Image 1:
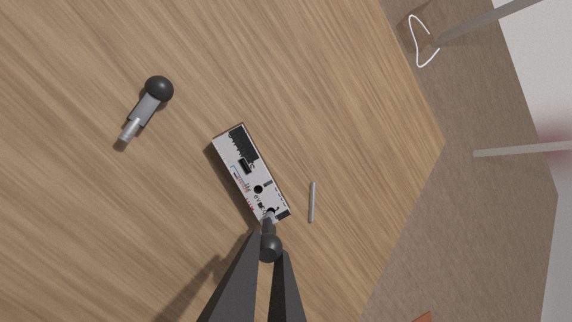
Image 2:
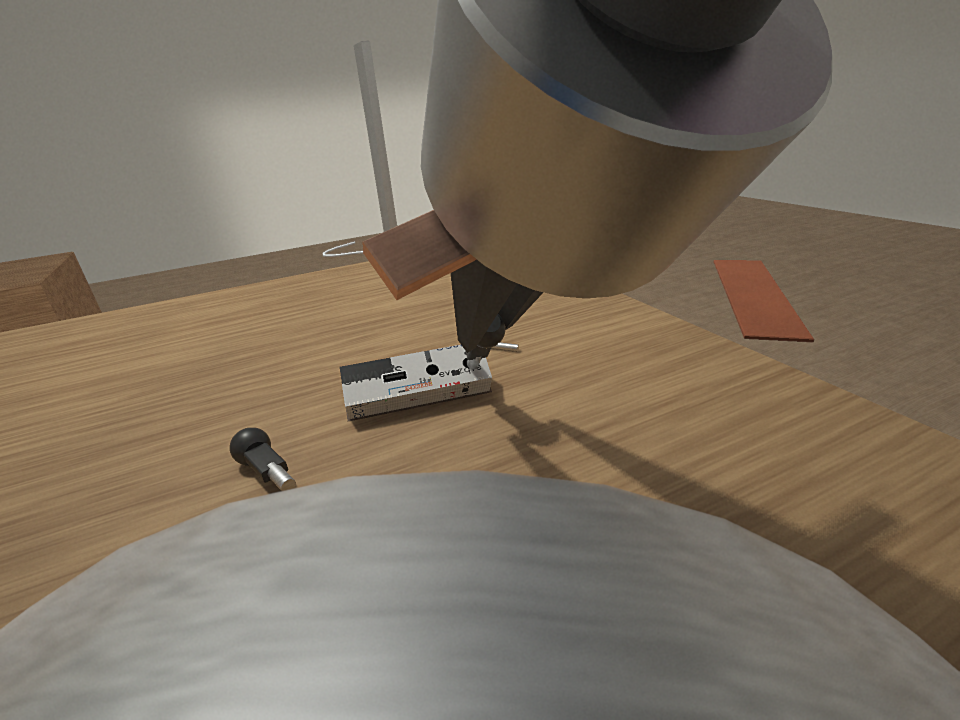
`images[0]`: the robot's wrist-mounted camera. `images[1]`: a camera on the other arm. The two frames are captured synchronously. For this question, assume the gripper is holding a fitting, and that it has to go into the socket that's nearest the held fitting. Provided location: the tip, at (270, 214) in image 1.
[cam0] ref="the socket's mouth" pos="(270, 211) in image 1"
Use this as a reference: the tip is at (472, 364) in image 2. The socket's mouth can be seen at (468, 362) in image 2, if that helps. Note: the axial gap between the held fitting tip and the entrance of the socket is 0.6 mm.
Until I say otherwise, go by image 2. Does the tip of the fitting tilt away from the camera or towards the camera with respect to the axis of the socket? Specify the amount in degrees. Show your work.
Tip at (472, 364)
30 mm back along its center line: (482, 339)
If it were straight, that would be at (476, 332)
The difference has a component of 5.7 px towards the camera
At about 1.67 px/mm, that's 5.7 / 1.67 = 3.4 mm
Its tail end leans asin(3.4 / 30) = 7° that way, so its tip points away from the camera
Final answer: away, 7 deg
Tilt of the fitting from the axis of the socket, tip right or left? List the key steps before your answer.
Tip at (472, 364)
30 mm back along its center line: (482, 339)
If it were straight, that would be at (476, 332)
The difference has a component of 6.4 px right
At about 2.03 px/mm, that's 6.4 / 2.03 = 3.2 mm
Its tail end leans asin(3.2 / 30) = 6° that way, so its tip points left
Final answer: left
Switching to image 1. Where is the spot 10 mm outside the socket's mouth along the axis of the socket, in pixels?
(271, 216)
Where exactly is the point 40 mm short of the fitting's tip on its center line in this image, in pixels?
(268, 246)
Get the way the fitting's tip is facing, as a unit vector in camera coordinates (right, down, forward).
[-0.03, -0.31, 0.95]
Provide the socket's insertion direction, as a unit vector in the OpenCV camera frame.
[-0.13, -0.19, 0.97]
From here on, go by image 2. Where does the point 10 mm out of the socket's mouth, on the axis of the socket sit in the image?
(469, 353)
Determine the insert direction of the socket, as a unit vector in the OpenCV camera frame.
[-0.08, 0.52, 0.85]
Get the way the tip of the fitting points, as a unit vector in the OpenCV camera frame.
[-0.17, 0.41, 0.90]
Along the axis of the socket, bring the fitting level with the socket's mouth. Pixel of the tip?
(472, 364)
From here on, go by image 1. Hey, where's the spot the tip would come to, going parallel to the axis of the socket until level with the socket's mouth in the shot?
(270, 214)
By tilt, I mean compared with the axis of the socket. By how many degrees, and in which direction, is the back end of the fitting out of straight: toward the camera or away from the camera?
6°, away from the camera
